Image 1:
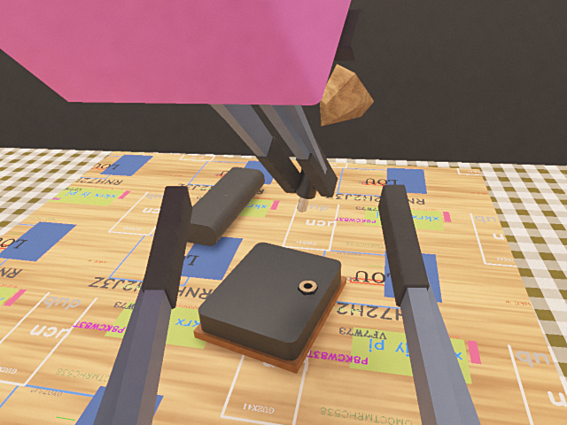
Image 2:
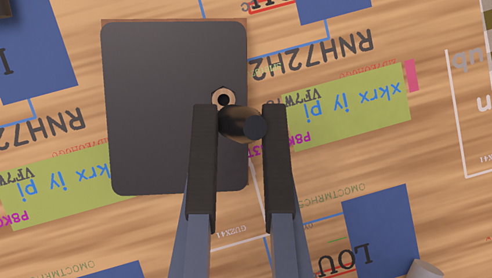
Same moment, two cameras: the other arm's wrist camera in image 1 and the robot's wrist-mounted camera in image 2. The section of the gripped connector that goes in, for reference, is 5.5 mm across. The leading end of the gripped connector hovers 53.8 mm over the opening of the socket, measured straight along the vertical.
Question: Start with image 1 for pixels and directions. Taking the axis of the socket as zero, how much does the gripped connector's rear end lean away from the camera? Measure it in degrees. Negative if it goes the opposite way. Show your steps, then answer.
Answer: Tip at [301, 210]
10 mm back along its center line: [305, 195]
If it were straight, that would be at [300, 194]
The difference has a component of 0.2 px towards the camera
At about 0.86 px/mm, that's 0.2 / 0.86 = 0.2 mm
Its rear end leans asin(0.2 / 10) = 1° that way, so its tip points away from the camera
Answer: -1

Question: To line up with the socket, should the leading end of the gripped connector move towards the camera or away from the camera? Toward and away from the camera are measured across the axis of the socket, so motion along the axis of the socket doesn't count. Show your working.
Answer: Tip at [301, 210], socket at [307, 286]
Gap along the axis ≈ 53.8 mm
Pushed straight in, it lands at [302, 284]
Its miss has a component of 1.7 px away from the camera
Scale that way ≈ 1.04 px/mm
Offset = 1.7 / 1.04 = 1.6 mm
Answer: towards
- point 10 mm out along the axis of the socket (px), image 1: [307, 273]
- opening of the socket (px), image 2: [223, 99]
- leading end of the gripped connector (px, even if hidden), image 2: [222, 118]
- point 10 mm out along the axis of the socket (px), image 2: [224, 102]
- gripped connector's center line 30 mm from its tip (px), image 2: [251, 126]
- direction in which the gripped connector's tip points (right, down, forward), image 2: [-0.33, -0.12, 0.94]
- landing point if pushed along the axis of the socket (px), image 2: [216, 99]

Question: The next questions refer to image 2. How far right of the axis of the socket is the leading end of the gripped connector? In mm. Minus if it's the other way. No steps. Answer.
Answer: -3.5

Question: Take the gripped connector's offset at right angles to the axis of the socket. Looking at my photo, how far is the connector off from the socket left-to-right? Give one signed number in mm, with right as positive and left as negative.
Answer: -3.5 mm
